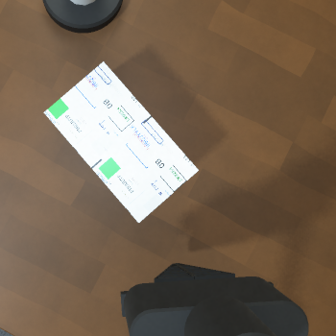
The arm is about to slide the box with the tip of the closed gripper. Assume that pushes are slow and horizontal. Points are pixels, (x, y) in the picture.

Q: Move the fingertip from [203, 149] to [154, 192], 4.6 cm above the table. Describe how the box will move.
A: It slides, and turns clockwise by about 35° (seen from above).
